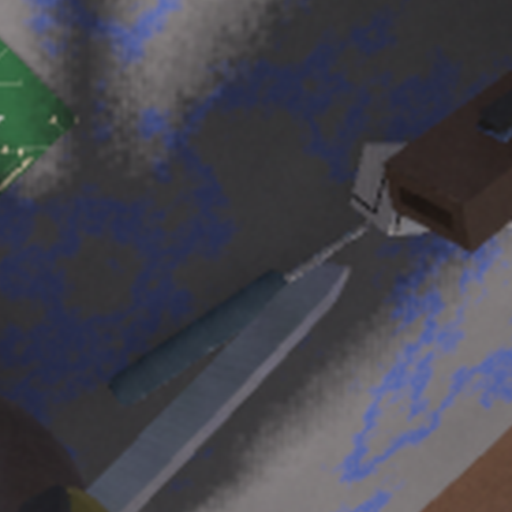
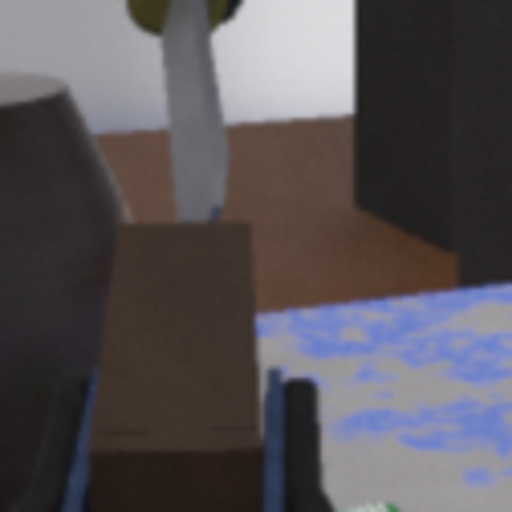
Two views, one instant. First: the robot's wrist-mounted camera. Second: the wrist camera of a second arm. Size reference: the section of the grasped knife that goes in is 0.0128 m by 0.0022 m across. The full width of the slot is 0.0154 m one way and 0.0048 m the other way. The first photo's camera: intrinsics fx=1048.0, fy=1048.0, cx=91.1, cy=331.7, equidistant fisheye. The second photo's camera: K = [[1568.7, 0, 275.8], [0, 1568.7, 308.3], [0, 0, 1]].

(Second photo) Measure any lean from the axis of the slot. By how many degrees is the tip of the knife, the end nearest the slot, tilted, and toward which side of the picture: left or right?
4.1° to the right
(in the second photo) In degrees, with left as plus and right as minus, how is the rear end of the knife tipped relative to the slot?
+4.1°
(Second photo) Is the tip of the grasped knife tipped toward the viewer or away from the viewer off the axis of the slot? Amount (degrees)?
9.0° away
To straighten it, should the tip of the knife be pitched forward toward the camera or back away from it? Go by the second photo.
The tip should be pitched forward toward the camera.
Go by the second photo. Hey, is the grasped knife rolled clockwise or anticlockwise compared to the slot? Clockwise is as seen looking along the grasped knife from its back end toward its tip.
anticlockwise
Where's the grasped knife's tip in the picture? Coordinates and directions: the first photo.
(335,266)
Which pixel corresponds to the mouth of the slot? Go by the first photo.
(425,207)
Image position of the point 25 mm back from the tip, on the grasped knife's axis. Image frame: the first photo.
(250,355)
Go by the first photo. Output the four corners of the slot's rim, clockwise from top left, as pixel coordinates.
(397,184), (452,213), (455,232), (400,203)
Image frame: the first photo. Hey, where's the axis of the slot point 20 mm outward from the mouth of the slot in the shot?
(354,261)
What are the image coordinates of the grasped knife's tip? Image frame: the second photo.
(208,234)
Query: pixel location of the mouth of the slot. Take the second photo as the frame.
(188,329)
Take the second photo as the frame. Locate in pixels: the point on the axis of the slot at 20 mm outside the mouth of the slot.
(190,248)
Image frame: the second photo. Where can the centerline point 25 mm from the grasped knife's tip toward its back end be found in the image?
(195,128)
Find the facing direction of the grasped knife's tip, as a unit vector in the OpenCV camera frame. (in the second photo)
[0.10, 0.57, -0.82]
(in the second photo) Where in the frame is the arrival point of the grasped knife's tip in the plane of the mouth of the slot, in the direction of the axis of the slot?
(207,331)
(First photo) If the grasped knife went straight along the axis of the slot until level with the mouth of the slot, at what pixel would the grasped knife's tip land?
(423,200)
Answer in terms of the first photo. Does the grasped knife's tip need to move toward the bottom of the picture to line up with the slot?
yes
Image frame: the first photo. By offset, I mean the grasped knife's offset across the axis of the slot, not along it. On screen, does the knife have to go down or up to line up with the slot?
Down
